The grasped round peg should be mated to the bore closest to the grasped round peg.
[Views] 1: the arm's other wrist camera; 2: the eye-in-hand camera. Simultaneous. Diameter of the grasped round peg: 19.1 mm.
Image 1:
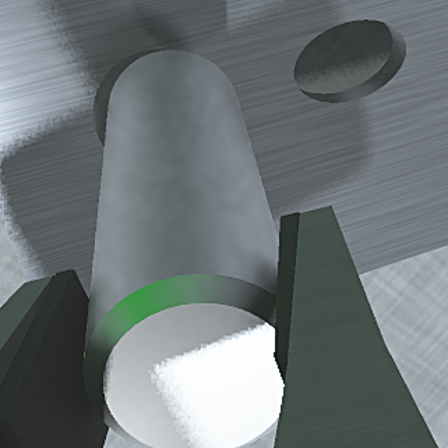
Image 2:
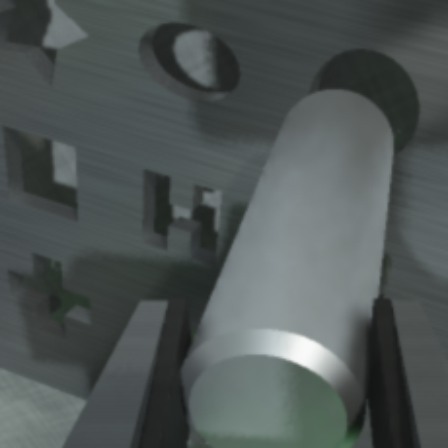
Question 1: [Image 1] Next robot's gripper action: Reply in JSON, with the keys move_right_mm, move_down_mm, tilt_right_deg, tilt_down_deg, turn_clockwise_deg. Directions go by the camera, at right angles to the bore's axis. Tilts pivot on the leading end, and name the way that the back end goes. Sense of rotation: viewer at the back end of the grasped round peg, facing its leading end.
{"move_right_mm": -0.7, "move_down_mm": 3.3, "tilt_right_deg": 12, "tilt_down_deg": 0, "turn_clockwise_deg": 0}

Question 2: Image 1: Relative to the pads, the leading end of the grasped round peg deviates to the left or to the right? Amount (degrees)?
8° left

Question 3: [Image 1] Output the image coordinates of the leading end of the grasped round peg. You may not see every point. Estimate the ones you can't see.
x=174, y=111

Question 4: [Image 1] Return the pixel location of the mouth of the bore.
x=157, y=113

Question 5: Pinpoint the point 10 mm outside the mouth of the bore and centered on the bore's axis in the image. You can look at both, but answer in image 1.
x=172, y=134

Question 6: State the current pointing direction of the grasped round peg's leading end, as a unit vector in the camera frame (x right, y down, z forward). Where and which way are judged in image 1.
[-0.17, -0.53, 0.83]

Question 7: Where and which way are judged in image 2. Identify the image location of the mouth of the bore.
x=362, y=108

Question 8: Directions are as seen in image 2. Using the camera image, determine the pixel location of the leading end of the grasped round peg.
x=337, y=142

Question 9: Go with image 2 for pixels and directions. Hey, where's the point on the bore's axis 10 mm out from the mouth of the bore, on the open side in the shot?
x=346, y=126

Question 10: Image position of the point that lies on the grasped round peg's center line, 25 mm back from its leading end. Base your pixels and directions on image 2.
x=319, y=212

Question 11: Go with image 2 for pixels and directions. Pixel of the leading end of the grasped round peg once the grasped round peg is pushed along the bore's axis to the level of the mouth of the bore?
x=353, y=124

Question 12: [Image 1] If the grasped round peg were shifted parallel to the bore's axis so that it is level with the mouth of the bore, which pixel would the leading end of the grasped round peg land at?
x=159, y=92

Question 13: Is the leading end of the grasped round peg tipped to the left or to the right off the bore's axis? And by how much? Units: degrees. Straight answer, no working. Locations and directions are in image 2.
12° left

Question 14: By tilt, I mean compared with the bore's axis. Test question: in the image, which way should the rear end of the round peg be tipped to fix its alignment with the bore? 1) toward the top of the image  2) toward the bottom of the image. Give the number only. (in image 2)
1

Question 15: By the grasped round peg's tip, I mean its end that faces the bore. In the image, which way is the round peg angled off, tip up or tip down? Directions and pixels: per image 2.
Tip up
